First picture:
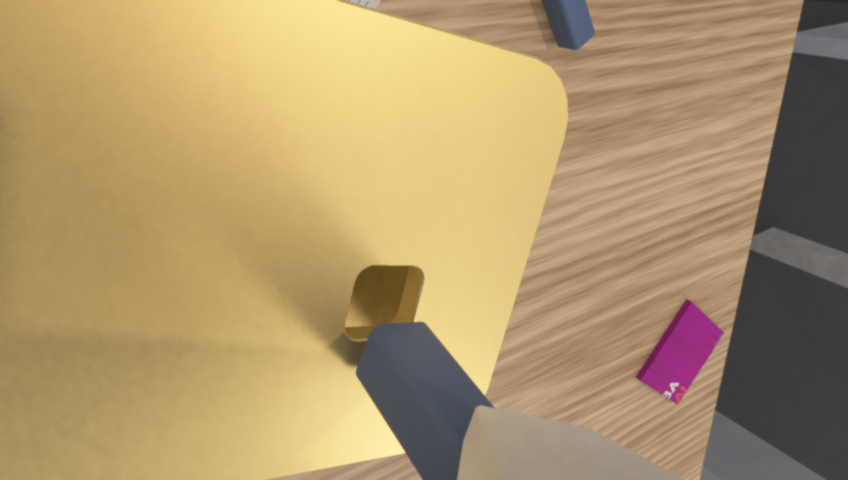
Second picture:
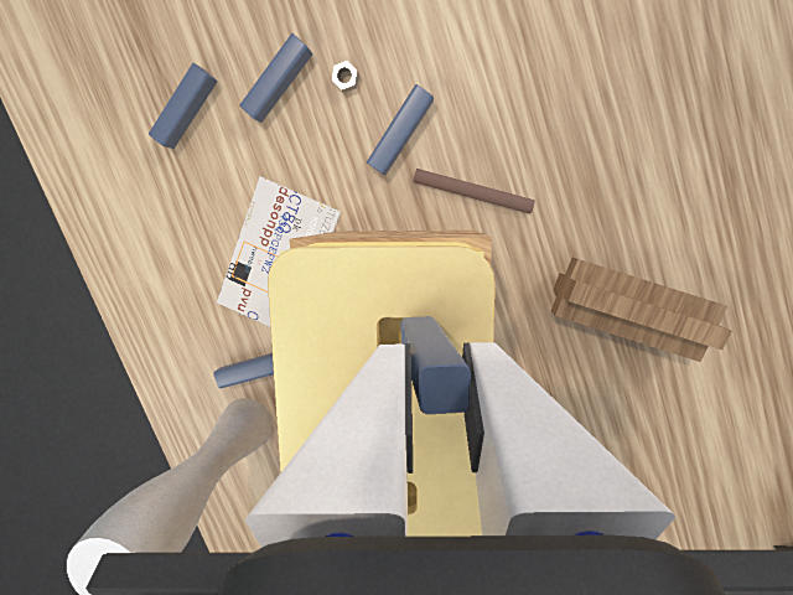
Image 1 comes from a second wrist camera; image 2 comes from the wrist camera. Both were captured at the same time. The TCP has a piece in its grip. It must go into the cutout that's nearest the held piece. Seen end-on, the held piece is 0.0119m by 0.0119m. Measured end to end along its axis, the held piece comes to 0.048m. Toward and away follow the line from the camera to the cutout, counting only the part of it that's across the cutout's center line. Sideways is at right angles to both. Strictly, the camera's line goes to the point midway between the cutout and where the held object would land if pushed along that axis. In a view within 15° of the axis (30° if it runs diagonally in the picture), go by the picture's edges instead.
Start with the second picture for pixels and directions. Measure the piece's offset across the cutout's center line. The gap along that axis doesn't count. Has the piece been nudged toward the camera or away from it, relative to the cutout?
Toward it
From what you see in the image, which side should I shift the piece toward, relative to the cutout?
The left
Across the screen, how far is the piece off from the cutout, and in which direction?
6.8 mm to the right
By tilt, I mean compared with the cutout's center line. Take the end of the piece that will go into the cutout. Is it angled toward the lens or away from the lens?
Away from the lens
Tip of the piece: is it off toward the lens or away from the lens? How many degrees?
Away from the lens, 3.5°
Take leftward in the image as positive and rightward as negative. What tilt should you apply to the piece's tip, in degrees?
-10.1°
